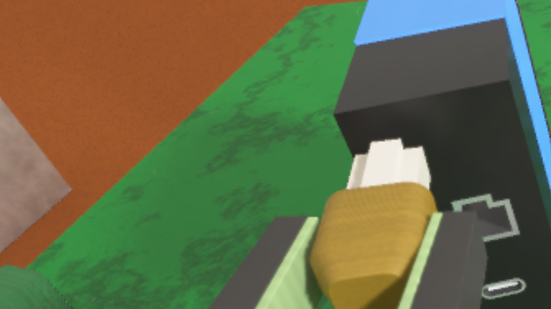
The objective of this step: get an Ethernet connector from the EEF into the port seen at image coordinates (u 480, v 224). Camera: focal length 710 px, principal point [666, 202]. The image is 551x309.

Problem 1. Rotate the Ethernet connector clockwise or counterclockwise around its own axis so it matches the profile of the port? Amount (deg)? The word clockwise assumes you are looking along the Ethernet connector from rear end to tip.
5° counterclockwise
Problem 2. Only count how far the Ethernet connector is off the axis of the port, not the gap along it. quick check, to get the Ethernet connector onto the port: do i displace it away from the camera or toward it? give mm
away from the camera, 16.9 mm
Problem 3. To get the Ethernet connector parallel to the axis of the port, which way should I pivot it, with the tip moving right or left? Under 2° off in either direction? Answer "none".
none
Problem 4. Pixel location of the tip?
[393, 165]
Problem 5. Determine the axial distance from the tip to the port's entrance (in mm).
6.4
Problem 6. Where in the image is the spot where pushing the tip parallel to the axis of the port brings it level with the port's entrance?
[397, 147]
